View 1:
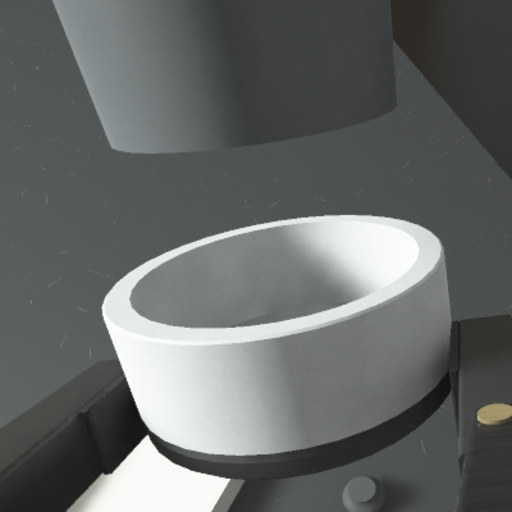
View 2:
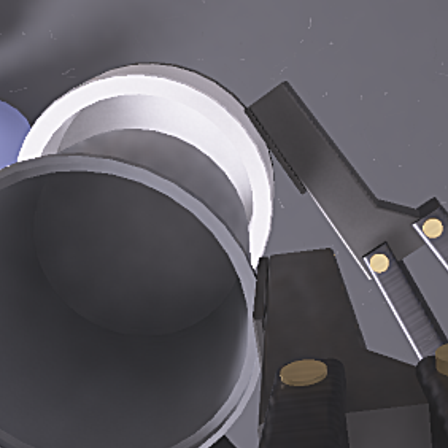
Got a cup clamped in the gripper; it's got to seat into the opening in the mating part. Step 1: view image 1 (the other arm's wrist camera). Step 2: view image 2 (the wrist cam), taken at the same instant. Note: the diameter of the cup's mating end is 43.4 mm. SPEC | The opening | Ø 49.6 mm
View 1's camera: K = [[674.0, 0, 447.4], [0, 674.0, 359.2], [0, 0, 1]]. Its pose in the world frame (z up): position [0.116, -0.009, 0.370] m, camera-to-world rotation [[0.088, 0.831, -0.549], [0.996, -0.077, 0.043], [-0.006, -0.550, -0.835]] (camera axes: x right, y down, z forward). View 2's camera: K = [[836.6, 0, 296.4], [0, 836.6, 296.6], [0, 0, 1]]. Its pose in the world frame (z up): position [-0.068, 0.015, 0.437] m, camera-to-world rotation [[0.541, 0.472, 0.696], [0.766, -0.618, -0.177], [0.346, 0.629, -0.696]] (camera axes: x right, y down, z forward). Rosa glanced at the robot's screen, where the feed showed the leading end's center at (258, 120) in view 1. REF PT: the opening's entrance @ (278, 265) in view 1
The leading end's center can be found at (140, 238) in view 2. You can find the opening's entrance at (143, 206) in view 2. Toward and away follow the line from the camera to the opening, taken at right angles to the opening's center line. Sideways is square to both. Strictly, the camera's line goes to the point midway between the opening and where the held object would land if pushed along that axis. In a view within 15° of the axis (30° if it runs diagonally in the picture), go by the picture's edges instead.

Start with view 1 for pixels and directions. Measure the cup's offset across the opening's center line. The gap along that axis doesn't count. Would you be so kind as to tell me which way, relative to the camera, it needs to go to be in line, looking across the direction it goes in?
Away from the camera
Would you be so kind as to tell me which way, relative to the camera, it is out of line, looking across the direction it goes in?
Toward the camera
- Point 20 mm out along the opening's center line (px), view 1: (251, 148)
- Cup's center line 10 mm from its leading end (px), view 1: (243, 50)
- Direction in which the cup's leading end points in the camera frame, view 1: [0.10, 0.87, 0.48]
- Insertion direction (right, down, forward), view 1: [0.10, 0.87, 0.48]
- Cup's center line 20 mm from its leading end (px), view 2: (121, 272)
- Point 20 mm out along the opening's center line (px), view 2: (127, 232)
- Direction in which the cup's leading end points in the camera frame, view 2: [-0.01, -0.36, 0.93]
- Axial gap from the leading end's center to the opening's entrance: 24 mm
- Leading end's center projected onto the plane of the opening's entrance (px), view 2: (158, 206)
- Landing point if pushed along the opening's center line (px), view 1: (291, 267)
